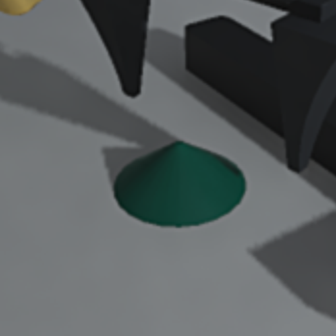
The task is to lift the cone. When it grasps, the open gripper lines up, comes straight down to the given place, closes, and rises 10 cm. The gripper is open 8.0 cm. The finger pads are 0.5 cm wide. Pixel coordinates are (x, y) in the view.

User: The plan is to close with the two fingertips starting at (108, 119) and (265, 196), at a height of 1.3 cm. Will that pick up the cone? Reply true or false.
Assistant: false
